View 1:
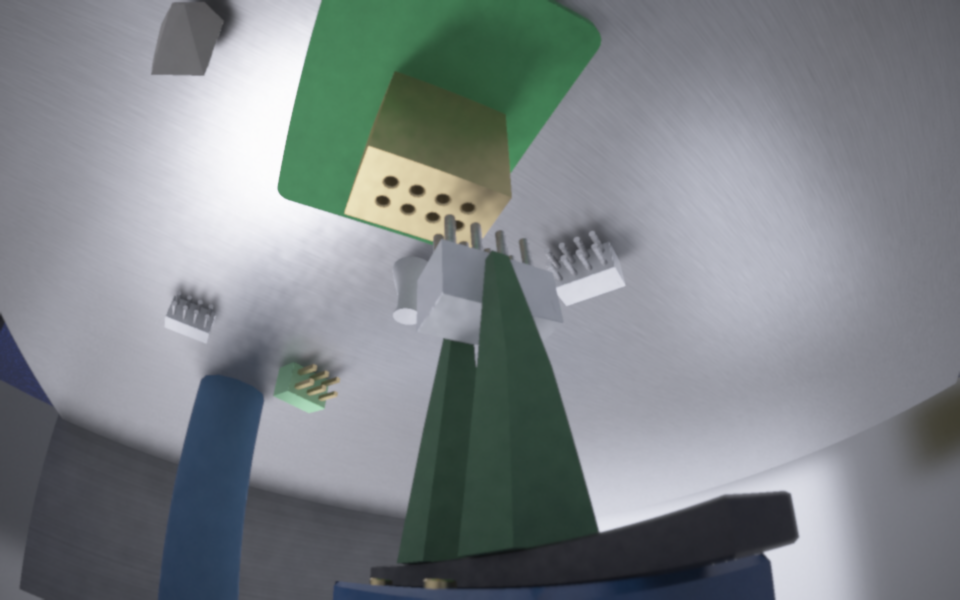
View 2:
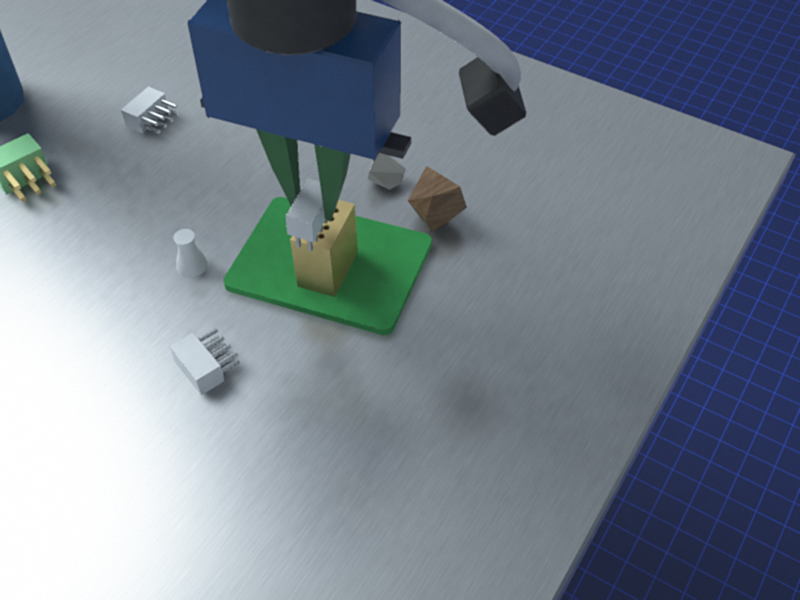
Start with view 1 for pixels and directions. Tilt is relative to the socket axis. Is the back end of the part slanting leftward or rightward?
It slants rightward.
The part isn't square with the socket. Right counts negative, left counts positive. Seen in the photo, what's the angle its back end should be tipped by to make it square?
4°
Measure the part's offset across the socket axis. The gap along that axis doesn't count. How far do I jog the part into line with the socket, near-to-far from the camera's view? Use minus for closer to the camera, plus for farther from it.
-5.7 mm
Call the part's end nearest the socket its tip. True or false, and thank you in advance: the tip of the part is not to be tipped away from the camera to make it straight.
True
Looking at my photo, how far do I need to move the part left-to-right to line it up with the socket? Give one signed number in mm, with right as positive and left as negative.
-17.1 mm
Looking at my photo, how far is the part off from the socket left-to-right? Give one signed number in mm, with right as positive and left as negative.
+17.1 mm
